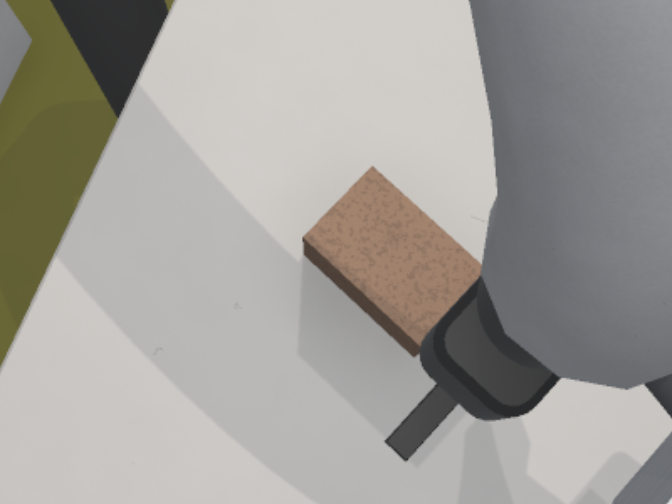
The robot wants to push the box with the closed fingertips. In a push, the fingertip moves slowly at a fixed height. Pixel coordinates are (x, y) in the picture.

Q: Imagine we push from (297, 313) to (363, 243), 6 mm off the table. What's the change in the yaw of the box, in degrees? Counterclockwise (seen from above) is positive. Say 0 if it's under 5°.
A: -37
